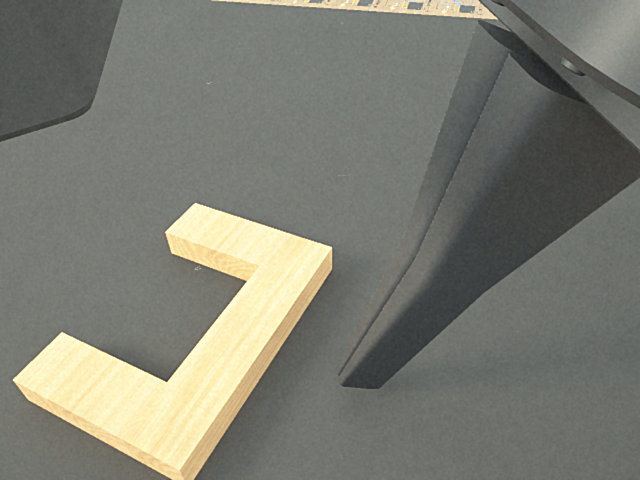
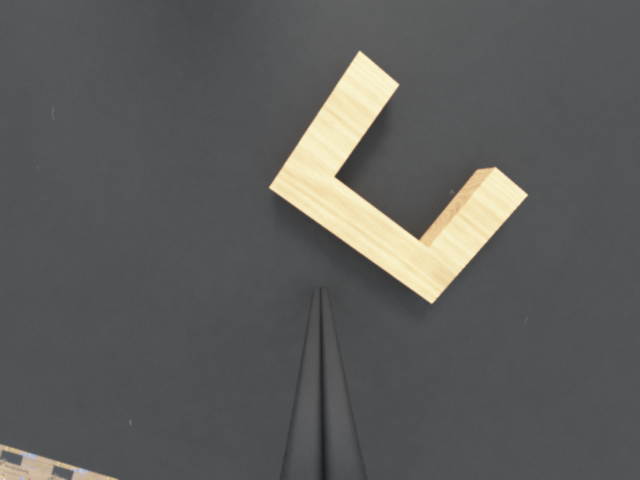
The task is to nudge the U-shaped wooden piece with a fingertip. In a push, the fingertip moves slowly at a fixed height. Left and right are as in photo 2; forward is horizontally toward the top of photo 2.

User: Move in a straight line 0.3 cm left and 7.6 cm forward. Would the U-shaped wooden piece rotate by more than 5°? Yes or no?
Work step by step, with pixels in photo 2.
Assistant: The push goes from (320, 294) to (313, 150).
In photo 2, it goes mostly up.
The center of mass is at (386, 202).
The push's line passes left of the center of mass.
Pushing up, left of the center of mass, turns it clockwise.
Answer: Yes

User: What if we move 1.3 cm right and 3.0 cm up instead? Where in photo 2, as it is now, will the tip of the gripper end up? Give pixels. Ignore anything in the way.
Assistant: (351, 325)

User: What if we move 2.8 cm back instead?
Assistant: (320, 339)

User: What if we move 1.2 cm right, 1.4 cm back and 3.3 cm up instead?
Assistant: (348, 358)

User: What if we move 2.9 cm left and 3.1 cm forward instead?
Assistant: (265, 239)
